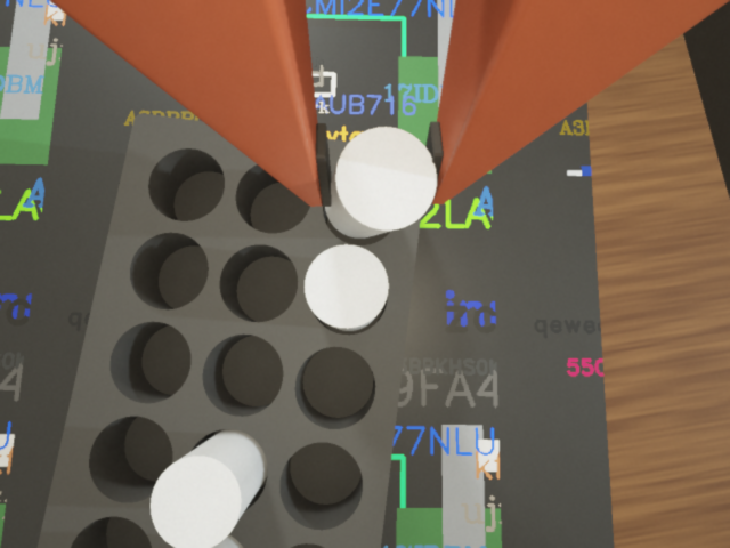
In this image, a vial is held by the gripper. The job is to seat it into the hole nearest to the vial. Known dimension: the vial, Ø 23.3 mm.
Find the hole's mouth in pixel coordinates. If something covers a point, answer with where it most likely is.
[360, 208]

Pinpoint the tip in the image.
[359, 203]

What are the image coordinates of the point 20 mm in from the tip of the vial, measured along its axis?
[368, 195]

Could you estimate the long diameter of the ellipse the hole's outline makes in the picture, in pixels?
76 px

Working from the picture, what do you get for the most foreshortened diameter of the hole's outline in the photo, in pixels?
73 px

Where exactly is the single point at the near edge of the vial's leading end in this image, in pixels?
[358, 234]

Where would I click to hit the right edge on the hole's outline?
[398, 209]

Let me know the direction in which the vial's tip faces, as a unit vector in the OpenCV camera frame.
[-0.14, -0.04, 0.99]

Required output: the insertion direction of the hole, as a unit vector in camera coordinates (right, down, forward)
[-0.02, 0.14, 0.99]

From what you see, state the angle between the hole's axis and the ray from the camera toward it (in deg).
17 degrees

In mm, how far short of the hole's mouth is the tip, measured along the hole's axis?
5.8 mm

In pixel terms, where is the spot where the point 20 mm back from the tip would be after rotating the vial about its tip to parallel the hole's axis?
[359, 183]

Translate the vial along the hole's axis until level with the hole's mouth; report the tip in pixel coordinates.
[359, 208]

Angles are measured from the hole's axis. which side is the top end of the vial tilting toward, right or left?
right

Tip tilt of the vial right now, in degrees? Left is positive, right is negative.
+7°

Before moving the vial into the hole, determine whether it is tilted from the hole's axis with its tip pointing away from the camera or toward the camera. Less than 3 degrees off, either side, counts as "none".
Away

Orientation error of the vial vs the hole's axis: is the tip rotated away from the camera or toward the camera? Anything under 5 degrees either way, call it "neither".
Away

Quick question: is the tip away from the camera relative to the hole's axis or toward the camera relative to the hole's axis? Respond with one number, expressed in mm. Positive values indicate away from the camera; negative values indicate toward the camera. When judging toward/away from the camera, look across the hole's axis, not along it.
-0.1

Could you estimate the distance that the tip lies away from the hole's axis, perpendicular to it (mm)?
0.5 mm
